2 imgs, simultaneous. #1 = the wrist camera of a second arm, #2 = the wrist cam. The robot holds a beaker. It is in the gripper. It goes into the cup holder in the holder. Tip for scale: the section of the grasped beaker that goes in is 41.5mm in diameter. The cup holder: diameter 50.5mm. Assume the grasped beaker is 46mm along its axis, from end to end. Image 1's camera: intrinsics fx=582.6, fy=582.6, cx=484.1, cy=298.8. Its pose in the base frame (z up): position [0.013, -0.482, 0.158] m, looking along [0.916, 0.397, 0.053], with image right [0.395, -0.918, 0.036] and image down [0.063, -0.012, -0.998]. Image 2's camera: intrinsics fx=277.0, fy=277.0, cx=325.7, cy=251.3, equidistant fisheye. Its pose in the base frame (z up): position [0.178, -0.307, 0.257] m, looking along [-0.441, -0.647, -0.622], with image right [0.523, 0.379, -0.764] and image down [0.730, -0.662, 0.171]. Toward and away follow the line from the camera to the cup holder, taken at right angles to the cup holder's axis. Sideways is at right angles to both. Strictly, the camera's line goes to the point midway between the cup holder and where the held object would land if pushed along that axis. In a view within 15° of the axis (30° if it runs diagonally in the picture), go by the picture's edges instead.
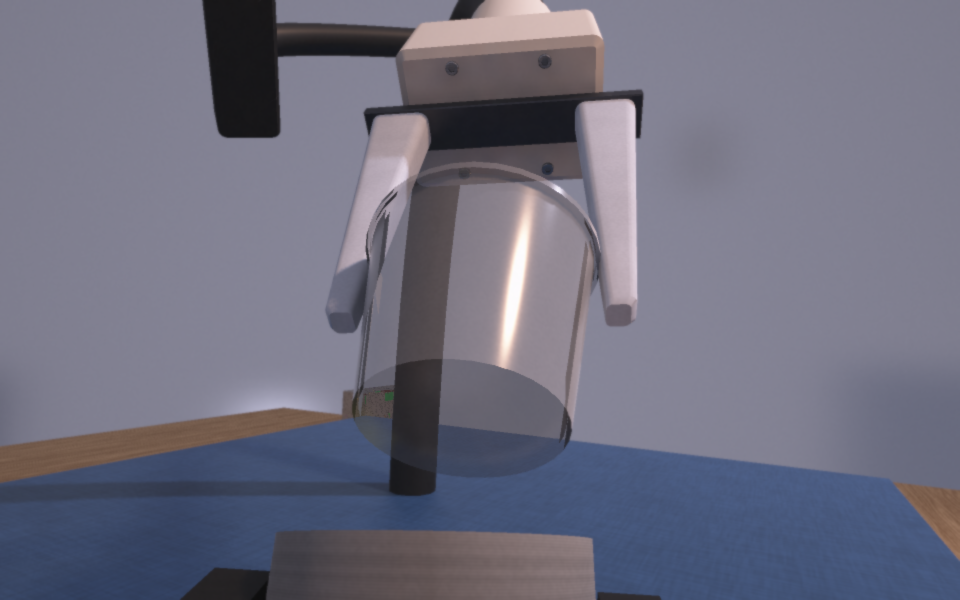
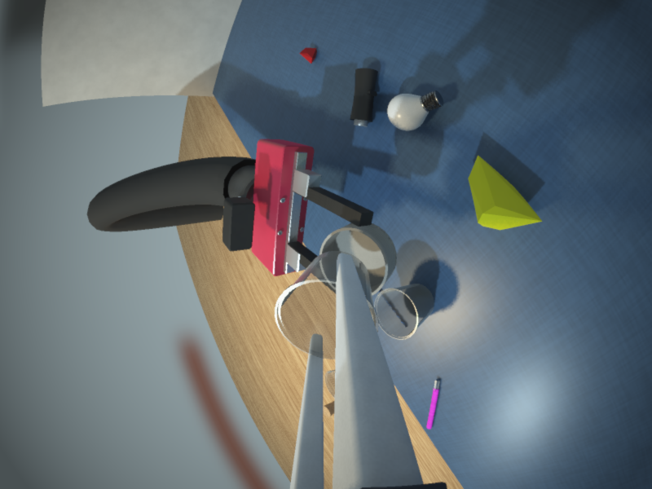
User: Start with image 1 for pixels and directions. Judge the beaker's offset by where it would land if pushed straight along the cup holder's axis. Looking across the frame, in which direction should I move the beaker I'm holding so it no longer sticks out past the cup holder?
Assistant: To the left.

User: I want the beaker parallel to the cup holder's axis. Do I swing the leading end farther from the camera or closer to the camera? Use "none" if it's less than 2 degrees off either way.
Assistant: Farther

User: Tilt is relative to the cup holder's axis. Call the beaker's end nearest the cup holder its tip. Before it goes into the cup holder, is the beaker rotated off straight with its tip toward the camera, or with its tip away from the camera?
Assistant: It's rotated with its tip toward the camera.

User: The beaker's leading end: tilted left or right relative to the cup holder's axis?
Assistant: Left

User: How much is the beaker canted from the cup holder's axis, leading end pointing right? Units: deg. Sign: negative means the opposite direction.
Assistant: -5

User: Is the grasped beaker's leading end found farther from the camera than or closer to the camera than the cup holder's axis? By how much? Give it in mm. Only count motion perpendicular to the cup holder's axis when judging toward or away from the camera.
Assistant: 0.6 mm closer

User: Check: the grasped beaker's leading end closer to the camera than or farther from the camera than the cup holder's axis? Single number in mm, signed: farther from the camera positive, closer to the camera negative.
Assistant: -0.6
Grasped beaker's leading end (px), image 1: [461, 426]
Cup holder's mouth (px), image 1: [436, 537]
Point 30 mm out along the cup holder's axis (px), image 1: [444, 372]
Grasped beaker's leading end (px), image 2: [338, 278]
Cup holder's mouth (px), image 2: [351, 264]
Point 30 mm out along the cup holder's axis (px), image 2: [332, 280]
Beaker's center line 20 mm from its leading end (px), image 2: [333, 296]
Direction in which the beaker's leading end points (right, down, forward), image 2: [0.19, -0.45, 0.88]
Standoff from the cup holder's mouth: 19.5 mm
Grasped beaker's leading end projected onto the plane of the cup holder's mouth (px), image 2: [350, 268]
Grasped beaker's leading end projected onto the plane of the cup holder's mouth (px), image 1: [457, 537]

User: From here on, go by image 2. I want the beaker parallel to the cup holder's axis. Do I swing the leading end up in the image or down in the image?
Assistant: Down

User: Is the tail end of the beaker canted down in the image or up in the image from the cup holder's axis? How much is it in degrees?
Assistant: 18 degrees down
